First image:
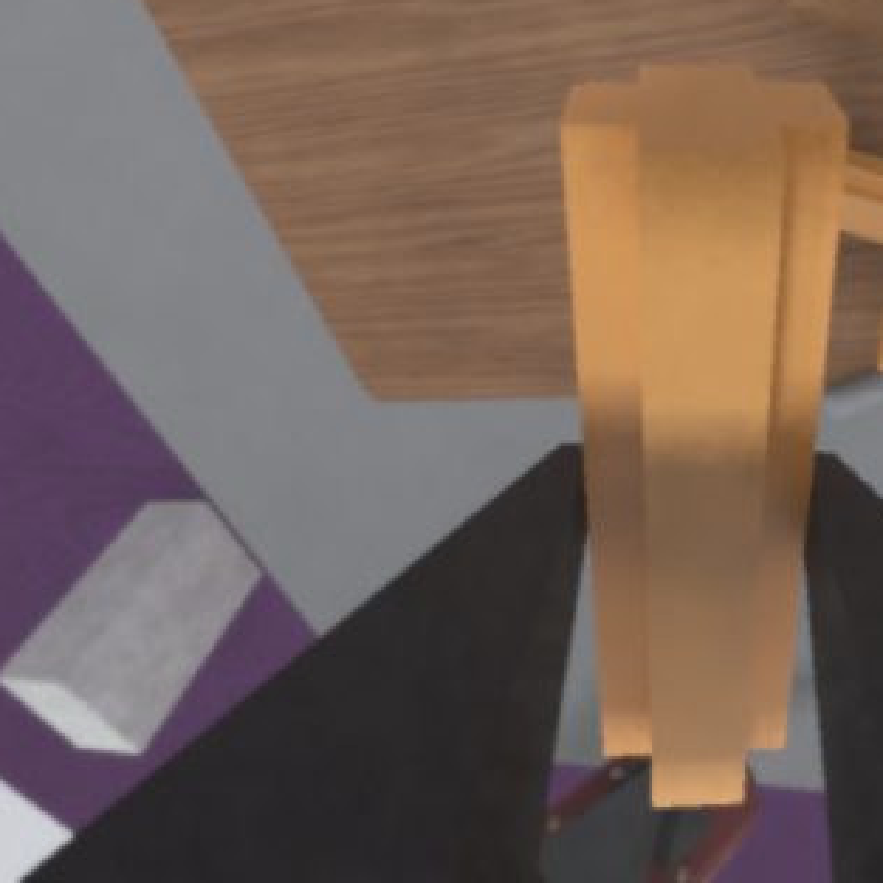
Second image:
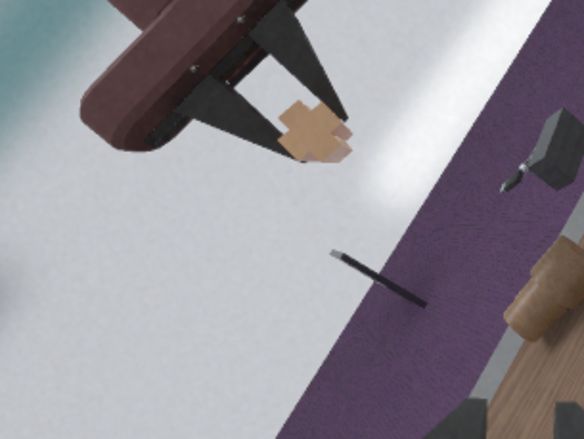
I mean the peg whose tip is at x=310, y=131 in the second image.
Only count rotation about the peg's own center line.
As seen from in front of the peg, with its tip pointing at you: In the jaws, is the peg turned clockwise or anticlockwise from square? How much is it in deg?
Clockwise, 5 degrees
